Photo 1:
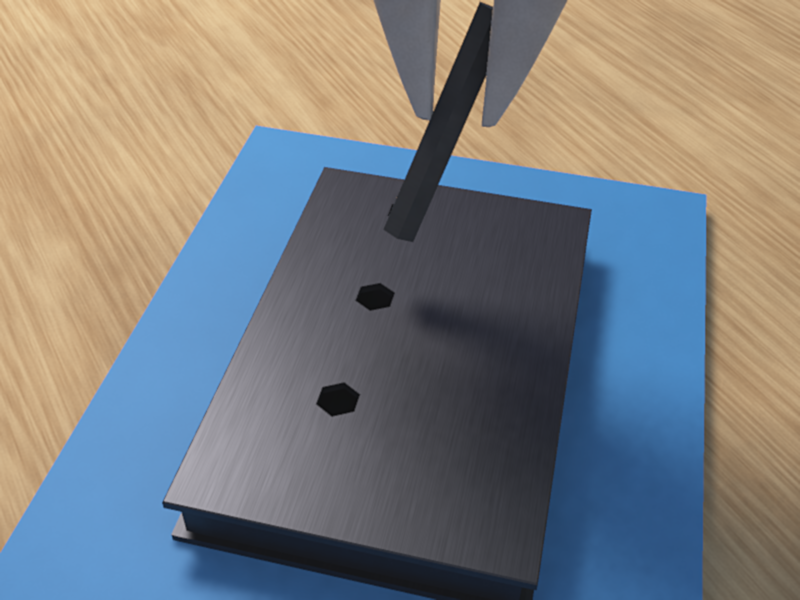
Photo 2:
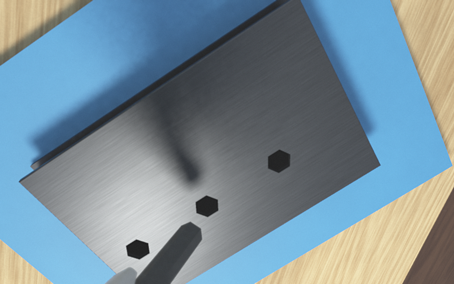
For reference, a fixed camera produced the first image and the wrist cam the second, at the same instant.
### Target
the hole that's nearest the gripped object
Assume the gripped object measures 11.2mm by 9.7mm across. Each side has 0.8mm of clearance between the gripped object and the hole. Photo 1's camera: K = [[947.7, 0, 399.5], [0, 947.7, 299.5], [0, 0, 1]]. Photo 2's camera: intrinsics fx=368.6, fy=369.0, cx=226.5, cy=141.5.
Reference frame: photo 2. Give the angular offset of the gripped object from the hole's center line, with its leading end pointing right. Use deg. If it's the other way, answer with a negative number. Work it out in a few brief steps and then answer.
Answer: Leading end at x=191, y=232
30 mm back along its center line: x=156, y=277
If it were straight, that would be at x=196, y=282
The difference has a component of 40.0 px left
At about 2.74 px/mm, that's 40.0 / 2.74 = 14.6 mm
Its rear end leans asin(14.6 / 30) = 29° that way, so its leading end points right
Answer: 29
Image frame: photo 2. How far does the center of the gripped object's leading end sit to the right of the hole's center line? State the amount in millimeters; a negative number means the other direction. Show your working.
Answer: Leading end at x=191, y=232, hole at x=207, y=206
Gap along the axis ≈ 21.6 mm
Pushed straight in, it lands at x=188, y=205
Its miss has a component of 17.9 px left
Scale that way ≈ 2.02 px/mm
Offset = 17.9 / 2.02 = 8.9 mm
Answer: -8.9
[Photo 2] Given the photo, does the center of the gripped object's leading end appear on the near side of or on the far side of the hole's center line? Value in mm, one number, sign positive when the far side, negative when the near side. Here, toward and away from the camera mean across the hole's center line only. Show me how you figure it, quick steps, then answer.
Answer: Photo 2: leading end at x=191, y=232, hole at x=207, y=206
Photo 1: leading end at x=399, y=233, hole at x=375, y=296
Let g be the gap along the axis, d the offset away from photo 2's camera, and s the offset to the right in photo 2
s ≈ -8.9 mm
In photo 2 it looks 9.8 mm out along the axis: 0.55 g + 0.84 d + 0.04 s = 9.8
In photo 1 it looks 7.3 mm across the axis (right is positive): -0.75 d - 0.66 s = 7.3
Solving: g = 21.4 mm, d = -1.9 mm
Answer: -1.9
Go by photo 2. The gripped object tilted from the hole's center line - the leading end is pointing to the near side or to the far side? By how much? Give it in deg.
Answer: Far side, 4°
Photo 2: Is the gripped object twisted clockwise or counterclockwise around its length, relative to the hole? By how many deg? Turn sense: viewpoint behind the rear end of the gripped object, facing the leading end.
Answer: Counterclockwise, 3°
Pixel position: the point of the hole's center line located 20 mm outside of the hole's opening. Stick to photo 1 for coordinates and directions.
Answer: x=375, y=249
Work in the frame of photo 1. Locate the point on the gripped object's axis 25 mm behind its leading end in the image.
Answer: x=431, y=158
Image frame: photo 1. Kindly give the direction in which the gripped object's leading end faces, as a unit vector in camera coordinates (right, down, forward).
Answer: [-0.38, 0.85, 0.38]
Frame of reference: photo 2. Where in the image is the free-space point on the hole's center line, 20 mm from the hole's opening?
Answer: x=211, y=230
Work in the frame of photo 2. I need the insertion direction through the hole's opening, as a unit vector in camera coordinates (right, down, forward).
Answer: [-0.15, -0.39, 0.91]
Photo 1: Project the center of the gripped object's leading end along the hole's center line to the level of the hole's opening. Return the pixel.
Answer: x=398, y=284
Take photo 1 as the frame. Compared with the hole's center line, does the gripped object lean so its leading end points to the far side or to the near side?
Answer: Near side
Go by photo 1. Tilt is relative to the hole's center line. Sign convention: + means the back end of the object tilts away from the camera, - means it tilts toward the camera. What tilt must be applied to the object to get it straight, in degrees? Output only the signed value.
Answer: -21
